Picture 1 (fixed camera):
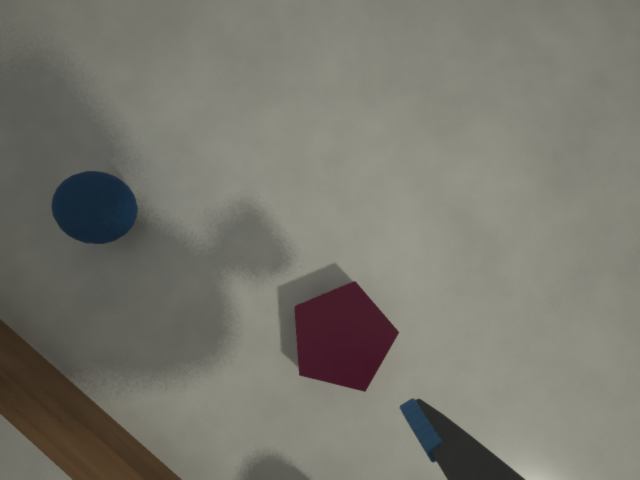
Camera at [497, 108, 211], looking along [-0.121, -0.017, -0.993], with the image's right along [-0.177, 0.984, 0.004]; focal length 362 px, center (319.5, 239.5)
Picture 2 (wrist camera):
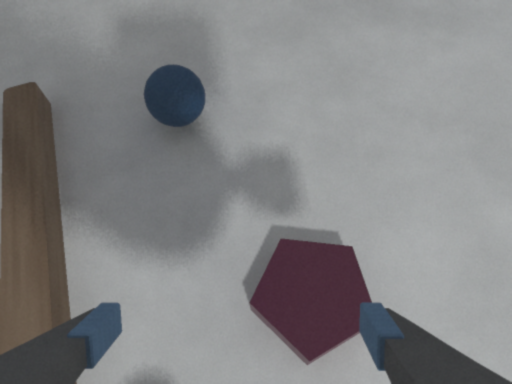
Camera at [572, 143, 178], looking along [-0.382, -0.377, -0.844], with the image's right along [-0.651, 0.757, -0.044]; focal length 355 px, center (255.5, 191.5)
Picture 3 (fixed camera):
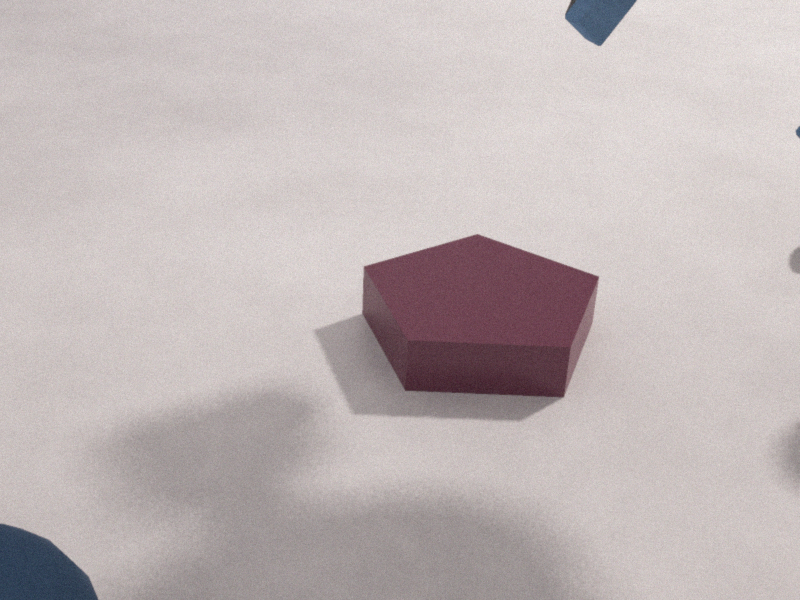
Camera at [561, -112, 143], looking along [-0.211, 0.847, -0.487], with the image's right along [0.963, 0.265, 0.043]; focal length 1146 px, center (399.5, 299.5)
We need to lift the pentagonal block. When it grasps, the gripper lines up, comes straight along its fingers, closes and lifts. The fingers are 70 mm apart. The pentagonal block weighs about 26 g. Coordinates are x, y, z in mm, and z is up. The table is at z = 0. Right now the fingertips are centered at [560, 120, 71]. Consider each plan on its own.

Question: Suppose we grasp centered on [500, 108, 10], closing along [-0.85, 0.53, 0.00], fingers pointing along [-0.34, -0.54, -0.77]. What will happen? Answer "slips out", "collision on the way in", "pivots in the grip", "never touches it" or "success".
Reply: slips out

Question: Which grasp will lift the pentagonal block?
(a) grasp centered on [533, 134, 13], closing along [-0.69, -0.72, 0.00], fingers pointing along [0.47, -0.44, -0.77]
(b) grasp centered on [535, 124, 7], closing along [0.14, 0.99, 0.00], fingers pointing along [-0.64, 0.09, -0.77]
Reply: (b)

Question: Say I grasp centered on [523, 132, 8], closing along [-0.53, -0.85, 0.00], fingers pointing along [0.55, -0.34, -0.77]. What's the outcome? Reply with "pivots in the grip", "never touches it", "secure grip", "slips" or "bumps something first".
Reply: secure grip

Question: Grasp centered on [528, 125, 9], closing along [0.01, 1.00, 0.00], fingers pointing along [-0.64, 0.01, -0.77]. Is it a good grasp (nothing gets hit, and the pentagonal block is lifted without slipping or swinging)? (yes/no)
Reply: yes

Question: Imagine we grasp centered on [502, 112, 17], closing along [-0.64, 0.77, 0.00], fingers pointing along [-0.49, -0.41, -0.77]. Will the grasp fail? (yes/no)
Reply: yes

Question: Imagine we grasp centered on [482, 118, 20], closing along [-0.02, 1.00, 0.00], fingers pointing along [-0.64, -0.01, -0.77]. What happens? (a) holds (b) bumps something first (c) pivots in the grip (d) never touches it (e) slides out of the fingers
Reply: d
